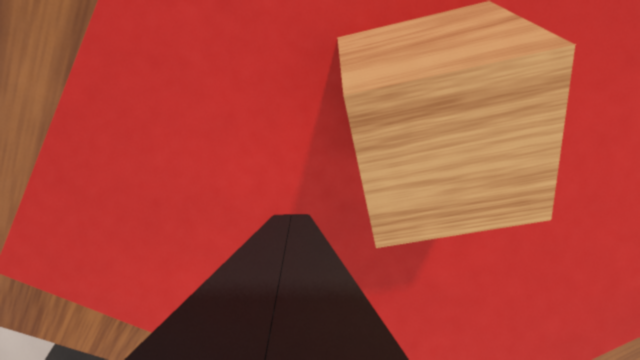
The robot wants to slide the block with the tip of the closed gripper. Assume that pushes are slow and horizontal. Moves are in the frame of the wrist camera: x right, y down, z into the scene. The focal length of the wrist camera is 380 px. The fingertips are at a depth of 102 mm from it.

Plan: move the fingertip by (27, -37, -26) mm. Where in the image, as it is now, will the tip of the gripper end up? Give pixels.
(418, 50)

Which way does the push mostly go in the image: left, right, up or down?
up

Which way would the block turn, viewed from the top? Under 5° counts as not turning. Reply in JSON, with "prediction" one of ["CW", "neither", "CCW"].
{"prediction": "CW"}
